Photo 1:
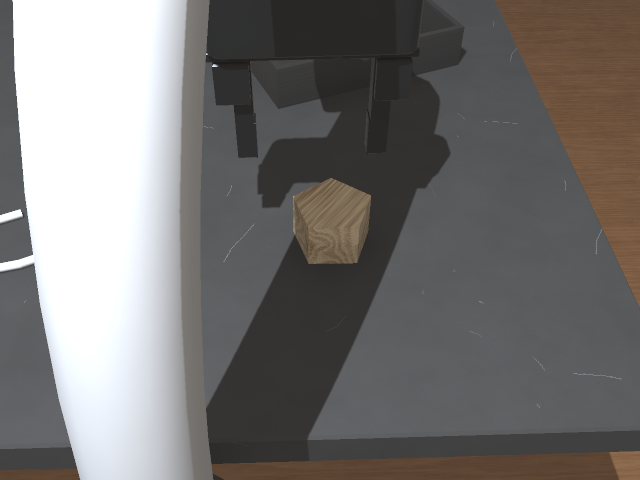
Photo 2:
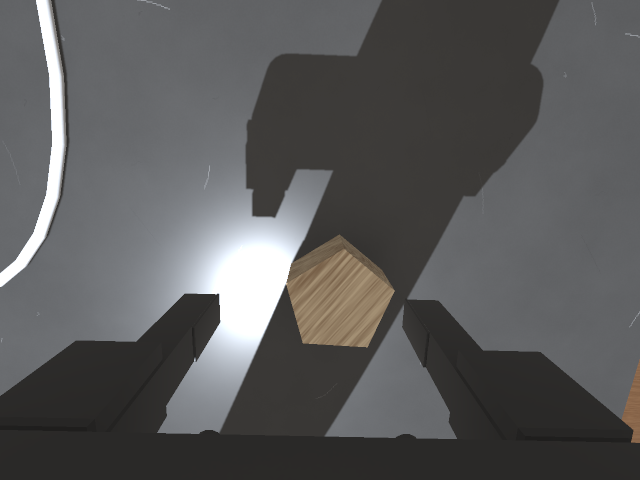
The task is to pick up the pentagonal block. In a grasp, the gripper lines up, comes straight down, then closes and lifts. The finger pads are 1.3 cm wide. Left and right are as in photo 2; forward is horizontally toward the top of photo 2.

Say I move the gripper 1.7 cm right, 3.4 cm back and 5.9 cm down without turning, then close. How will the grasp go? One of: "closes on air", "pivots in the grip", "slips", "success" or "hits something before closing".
success
